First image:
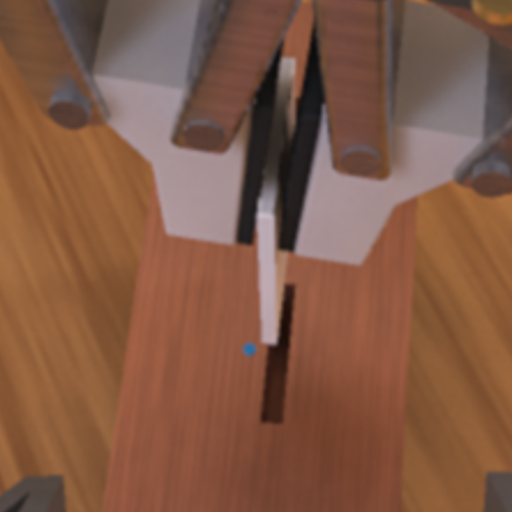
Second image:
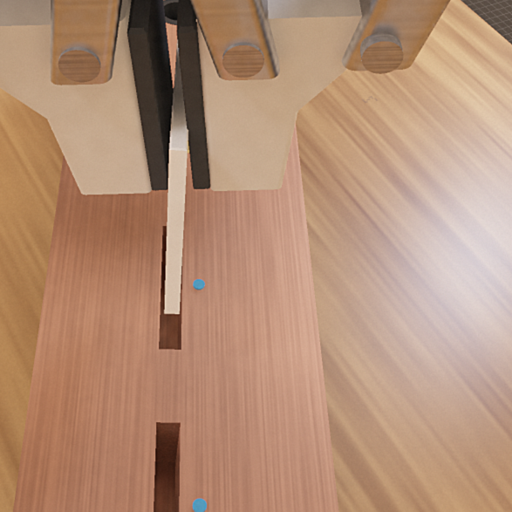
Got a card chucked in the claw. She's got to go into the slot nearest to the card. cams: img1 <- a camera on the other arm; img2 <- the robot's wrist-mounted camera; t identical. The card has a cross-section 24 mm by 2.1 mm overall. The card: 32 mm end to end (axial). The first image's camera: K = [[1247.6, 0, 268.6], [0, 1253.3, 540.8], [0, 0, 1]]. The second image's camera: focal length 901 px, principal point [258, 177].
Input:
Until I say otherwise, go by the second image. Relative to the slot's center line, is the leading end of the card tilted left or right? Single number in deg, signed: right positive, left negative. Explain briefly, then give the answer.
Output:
Leading end at [175, 250]
30 mm back along its center line: [181, 97]
If it were straight, that would be at [188, 104]
The difference has a component of 7.3 px left
At about 7.81 px/mm, that's 7.3 / 7.81 = 0.9 mm
Its upper end leans asin(0.9 / 30) = 2° that way, so its leading end points right
=> 2
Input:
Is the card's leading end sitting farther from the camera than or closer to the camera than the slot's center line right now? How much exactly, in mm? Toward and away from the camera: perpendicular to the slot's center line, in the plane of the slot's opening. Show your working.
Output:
The second image: leading end at [175, 250], slot at [171, 284]
The first image: leading end at [278, 273], slot at [278, 351]
Let g be the gap along the axis, d the offset away from the second image's camera, and s the offset to the right in the second image
s ≈ 0.2 mm
In the second image it looks 5.1 mm out along the axis: 0.6 g + 0.8 d = 5.1
In the first image it looks 11.5 mm out along the axis: 0.51 g - 0.84 d + 0.16 s = 11.5
Solving: g = 14.8 mm, d = -4.7 mm
=> closer, 4.7 mm
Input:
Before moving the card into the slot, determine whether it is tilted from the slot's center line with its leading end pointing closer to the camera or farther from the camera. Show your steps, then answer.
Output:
Leading end at [175, 250]
30 mm back along its center line: [181, 97]
If it were straight, that would be at [188, 104]
The difference has a component of 5.8 px farther from the camera
At about 5.18 px/mm, that's 5.8 / 5.18 = 1.1 mm
Its upper end leans asin(1.1 / 30) = 2° that way, so its leading end points closer to the camera
=> closer
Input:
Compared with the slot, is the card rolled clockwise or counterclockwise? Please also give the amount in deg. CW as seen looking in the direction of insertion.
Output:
clockwise, 2°
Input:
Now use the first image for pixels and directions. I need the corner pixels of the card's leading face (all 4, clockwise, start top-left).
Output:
[280, 204], [294, 205], [276, 345], [262, 343]
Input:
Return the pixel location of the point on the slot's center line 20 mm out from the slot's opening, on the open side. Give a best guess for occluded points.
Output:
[273, 279]
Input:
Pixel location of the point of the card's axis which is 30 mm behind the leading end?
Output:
[276, 144]
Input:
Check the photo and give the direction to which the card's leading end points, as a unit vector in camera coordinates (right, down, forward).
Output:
[0.01, 0.34, 0.94]
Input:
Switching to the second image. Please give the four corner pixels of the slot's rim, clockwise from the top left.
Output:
[162, 225], [182, 226], [181, 349], [158, 349]
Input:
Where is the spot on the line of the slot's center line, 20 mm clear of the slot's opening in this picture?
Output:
[178, 204]
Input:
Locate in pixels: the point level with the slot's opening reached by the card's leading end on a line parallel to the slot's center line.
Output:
[170, 307]
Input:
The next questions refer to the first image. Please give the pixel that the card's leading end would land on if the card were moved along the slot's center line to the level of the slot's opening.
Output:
[281, 326]
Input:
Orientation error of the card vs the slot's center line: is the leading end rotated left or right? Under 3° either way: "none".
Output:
none
